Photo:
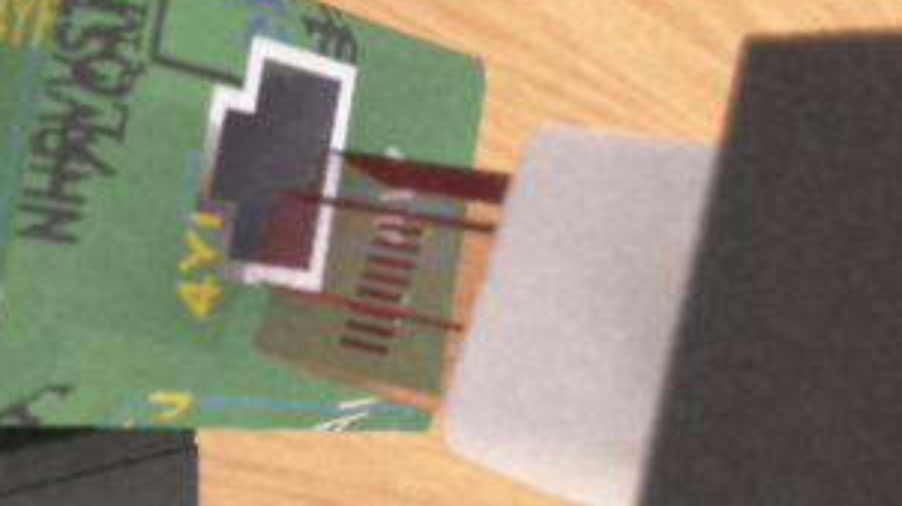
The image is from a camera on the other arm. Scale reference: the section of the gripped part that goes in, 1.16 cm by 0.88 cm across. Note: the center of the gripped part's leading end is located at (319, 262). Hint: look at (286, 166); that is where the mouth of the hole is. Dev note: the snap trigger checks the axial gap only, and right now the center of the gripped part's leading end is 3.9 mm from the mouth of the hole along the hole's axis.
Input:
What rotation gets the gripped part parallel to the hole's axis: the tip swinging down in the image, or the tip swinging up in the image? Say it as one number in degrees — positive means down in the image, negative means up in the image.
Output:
+2
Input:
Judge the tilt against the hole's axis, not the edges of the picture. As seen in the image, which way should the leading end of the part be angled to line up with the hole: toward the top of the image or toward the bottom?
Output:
bottom
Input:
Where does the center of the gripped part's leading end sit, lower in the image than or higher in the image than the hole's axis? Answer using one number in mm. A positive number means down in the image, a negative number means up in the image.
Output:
+5.2
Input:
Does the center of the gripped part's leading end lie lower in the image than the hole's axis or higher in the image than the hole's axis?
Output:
lower
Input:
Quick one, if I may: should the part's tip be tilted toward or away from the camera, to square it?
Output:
Away
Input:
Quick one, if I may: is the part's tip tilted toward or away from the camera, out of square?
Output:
Toward
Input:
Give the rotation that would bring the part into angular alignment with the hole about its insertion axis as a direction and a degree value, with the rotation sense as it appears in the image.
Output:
anticlockwise 13 deg
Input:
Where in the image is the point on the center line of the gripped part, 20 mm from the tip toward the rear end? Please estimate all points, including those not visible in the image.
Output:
(631, 328)
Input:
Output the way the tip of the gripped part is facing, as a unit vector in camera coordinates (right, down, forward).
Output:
[-0.78, -0.06, 0.62]
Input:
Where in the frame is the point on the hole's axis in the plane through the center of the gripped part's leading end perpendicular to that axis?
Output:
(334, 171)
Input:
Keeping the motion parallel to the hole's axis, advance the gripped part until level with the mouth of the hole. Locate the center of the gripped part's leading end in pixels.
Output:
(271, 254)
